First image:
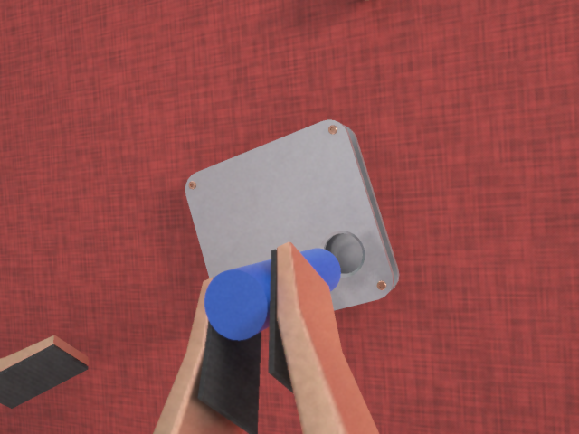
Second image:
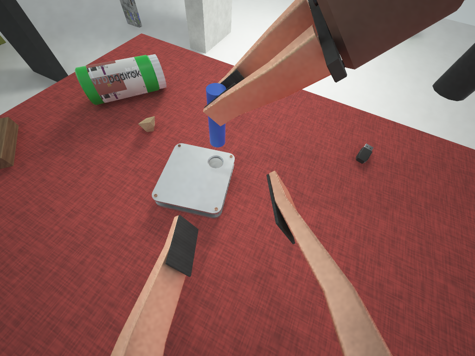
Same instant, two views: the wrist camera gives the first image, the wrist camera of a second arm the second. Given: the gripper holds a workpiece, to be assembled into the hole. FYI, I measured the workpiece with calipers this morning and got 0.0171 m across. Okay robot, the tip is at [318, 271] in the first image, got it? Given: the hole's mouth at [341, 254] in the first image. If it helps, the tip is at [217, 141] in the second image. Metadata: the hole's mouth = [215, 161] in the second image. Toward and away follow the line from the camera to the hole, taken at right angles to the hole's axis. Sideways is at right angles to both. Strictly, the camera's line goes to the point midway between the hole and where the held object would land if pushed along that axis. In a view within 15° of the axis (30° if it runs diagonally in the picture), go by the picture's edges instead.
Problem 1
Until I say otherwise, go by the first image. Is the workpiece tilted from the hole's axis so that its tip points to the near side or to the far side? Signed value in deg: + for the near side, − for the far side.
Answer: -0.5
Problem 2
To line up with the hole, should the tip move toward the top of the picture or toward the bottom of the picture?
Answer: up
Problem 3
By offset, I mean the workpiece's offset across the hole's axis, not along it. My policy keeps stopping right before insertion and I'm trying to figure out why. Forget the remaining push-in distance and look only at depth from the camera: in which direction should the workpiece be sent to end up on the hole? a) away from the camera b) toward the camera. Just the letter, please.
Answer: a
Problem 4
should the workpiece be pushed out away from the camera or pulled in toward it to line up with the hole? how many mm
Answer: pushed out away from the camera, 0.8 mm
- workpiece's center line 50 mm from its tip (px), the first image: [261, 294]
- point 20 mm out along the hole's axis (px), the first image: [328, 258]
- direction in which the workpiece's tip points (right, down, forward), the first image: [0.36, -0.02, 0.93]
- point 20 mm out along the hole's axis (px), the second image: [215, 152]
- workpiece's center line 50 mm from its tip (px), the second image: [216, 104]
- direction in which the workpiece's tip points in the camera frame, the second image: [-0.07, 0.52, 0.85]
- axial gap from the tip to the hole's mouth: 38.6 mm
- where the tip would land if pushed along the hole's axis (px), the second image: [218, 161]
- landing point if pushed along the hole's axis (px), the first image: [345, 260]
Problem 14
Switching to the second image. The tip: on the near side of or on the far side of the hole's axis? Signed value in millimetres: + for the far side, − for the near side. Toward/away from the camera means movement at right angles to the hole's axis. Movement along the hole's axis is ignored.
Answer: 0.1
